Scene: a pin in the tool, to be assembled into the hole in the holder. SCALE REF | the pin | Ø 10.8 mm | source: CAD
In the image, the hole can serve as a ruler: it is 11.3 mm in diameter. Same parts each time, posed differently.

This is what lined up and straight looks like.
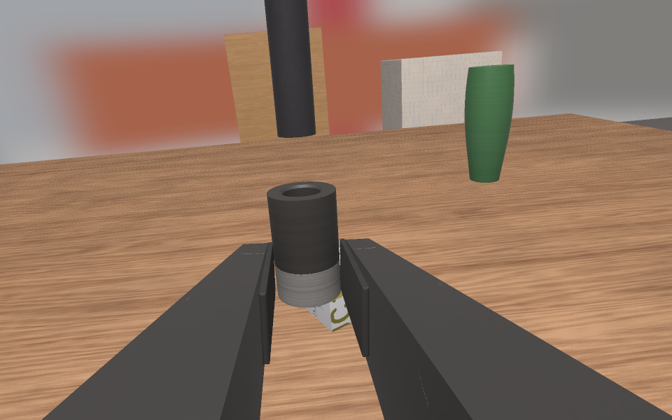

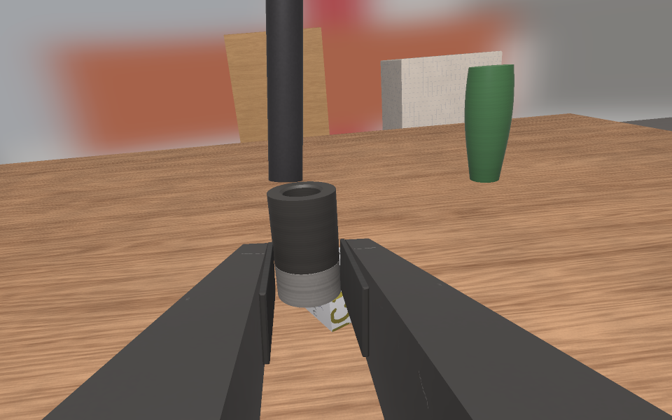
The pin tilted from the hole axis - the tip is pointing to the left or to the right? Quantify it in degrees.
5 deg left

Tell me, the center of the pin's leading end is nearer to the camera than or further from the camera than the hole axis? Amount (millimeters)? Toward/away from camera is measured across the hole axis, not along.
10 mm further
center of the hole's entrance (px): (301, 190)
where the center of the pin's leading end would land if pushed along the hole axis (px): (286, 182)

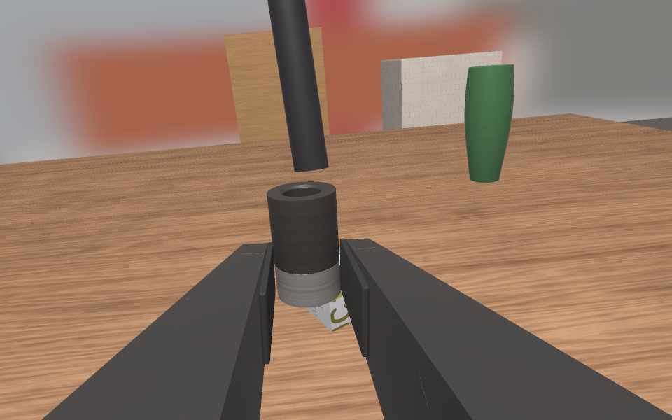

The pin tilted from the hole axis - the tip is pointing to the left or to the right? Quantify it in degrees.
4 deg right

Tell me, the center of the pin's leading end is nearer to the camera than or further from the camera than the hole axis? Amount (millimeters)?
8 mm further
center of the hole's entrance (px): (301, 190)
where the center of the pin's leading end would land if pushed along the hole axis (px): (312, 182)

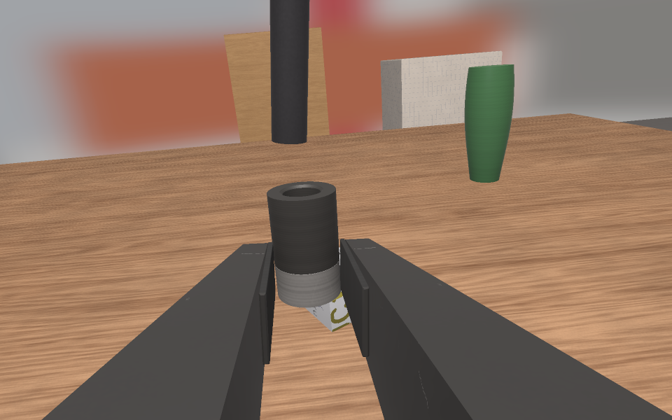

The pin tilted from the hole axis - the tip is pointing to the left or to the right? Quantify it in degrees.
5 deg left

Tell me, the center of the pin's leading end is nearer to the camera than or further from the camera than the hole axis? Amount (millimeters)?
10 mm further
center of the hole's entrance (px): (301, 190)
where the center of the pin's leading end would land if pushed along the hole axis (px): (293, 182)

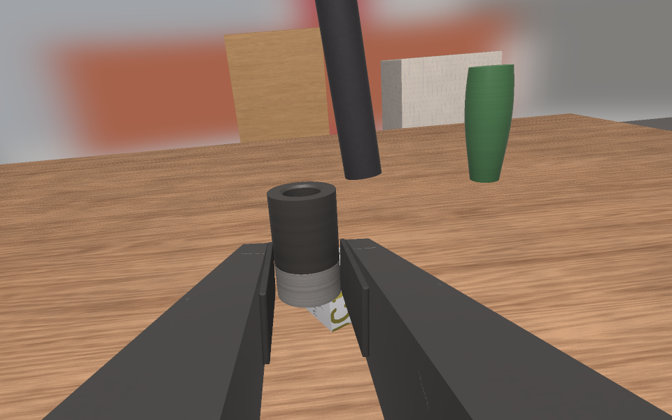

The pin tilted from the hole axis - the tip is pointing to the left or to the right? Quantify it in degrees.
7 deg right

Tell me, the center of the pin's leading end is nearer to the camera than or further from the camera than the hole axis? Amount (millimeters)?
1 mm further
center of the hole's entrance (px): (301, 190)
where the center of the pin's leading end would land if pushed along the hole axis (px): (363, 186)

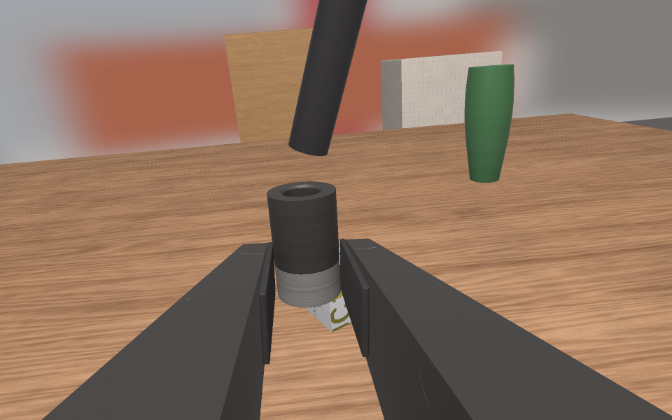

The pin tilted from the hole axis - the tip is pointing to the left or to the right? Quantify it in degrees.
17 deg left

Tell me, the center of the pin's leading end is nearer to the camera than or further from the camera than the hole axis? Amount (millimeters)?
7 mm nearer
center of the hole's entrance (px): (301, 190)
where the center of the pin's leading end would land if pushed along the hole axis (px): (311, 196)

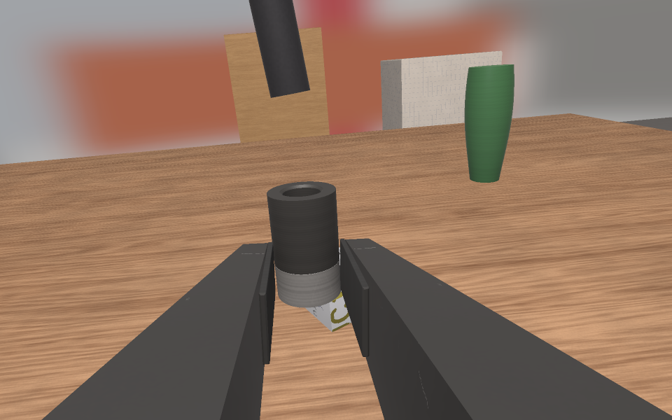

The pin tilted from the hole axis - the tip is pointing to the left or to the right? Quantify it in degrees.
7 deg right

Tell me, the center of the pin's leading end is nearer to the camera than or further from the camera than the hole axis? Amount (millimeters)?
2 mm nearer
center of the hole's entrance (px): (301, 190)
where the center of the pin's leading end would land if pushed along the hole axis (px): (298, 192)
